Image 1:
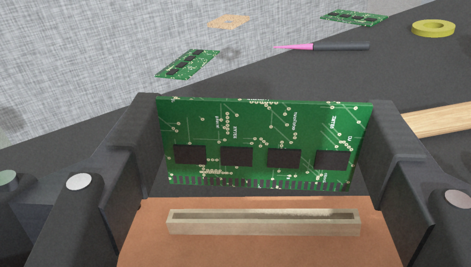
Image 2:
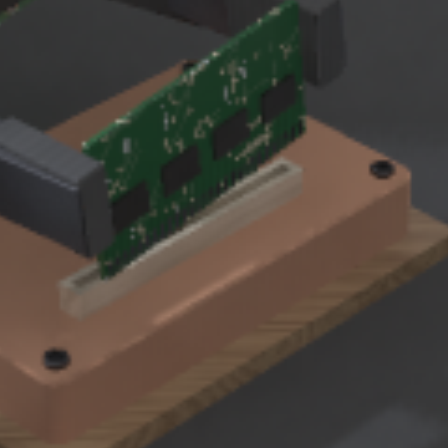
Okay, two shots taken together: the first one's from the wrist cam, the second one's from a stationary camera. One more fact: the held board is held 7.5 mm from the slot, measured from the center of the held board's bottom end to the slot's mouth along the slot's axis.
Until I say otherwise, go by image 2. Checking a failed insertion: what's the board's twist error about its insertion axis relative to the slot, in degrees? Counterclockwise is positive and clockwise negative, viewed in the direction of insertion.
2°
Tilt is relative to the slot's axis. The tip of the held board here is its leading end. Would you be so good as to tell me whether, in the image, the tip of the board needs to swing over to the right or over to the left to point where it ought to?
It needs to swing 5° over to the left.
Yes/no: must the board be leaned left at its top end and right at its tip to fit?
no
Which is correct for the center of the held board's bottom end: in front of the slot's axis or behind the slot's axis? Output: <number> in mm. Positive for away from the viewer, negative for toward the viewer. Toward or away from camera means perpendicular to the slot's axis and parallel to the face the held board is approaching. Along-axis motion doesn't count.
-4
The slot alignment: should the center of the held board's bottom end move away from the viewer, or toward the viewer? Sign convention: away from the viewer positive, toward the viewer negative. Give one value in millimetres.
+4
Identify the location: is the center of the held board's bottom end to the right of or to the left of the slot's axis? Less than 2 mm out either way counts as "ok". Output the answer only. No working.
right
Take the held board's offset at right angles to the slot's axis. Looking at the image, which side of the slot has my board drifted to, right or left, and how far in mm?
Right, 4 mm
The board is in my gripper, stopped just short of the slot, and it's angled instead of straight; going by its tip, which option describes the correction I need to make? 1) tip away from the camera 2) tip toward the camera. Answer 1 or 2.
2
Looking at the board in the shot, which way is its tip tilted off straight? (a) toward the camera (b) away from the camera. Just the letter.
b
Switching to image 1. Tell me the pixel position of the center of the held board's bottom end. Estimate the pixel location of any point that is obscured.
(257, 186)
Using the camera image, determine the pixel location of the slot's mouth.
(259, 215)
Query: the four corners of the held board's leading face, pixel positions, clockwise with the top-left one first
(173, 180), (344, 188), (345, 192), (172, 184)
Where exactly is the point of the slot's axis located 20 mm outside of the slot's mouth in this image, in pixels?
(254, 169)
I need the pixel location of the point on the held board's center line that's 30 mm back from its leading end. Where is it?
(262, 107)
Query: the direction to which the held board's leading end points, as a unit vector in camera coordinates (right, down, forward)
[0.00, 0.81, 0.59]
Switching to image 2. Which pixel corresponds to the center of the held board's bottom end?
(207, 203)
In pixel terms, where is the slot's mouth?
(185, 223)
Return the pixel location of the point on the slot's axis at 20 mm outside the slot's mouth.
(185, 138)
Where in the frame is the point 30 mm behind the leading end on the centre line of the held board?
(193, 78)
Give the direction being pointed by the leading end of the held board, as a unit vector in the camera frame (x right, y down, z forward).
[0.08, 0.78, 0.62]
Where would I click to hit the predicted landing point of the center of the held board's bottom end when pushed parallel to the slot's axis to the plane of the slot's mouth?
(206, 235)
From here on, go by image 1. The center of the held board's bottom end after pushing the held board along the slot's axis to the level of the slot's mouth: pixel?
(259, 202)
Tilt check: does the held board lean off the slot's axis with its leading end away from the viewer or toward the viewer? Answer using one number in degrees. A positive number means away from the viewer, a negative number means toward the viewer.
+1
